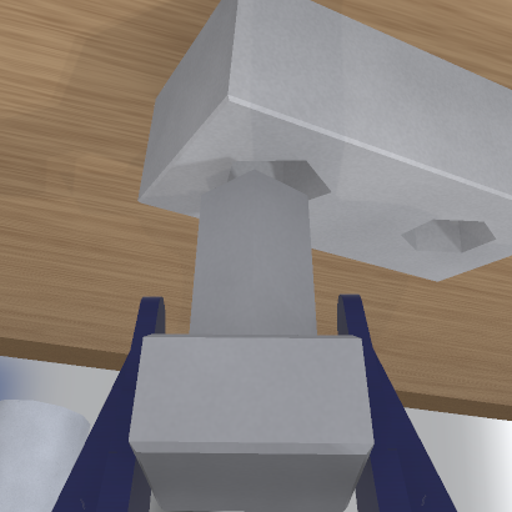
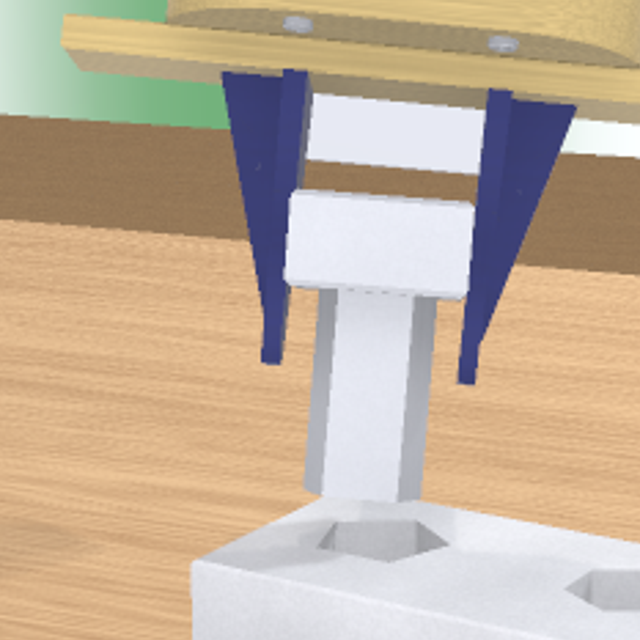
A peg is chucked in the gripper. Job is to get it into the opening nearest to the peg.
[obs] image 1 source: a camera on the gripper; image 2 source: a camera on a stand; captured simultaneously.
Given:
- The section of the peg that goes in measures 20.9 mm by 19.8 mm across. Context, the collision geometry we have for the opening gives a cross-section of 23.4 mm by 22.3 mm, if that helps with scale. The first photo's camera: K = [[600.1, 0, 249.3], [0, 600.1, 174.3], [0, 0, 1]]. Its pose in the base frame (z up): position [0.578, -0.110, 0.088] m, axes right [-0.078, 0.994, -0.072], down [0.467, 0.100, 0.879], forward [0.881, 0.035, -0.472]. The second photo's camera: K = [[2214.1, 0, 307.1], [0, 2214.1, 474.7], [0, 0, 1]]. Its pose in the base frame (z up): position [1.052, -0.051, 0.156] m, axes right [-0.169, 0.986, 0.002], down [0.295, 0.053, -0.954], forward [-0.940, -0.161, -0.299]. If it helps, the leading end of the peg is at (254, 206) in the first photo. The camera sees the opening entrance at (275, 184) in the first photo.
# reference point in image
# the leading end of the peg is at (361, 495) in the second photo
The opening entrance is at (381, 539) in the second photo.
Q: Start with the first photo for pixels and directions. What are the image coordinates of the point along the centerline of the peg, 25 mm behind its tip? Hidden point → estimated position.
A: (253, 318)
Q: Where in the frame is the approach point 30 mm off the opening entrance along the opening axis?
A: (266, 327)
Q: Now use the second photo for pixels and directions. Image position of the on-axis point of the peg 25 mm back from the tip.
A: (372, 353)
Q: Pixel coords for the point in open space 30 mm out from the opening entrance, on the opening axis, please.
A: (383, 372)
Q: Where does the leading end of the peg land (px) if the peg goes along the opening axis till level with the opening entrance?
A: (360, 532)
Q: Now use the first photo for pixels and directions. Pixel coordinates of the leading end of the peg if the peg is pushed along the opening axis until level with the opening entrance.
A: (256, 176)
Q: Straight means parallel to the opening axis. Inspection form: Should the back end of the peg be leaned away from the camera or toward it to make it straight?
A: The back end should be leaned 14° away from the camera.
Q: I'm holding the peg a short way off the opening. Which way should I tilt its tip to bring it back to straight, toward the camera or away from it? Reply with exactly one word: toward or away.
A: toward
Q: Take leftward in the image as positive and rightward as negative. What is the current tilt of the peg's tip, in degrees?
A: 3°
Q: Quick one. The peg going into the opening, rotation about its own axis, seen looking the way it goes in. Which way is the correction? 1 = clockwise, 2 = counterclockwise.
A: 1
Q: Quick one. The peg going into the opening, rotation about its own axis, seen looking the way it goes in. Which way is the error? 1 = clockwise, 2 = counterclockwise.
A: 2
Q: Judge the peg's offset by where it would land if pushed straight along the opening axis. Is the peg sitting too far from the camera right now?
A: No
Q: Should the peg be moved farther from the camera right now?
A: Yes
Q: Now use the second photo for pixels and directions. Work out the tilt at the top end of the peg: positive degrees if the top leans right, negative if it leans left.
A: +4°
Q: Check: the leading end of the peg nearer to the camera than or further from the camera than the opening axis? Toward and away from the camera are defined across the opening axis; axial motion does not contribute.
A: Further
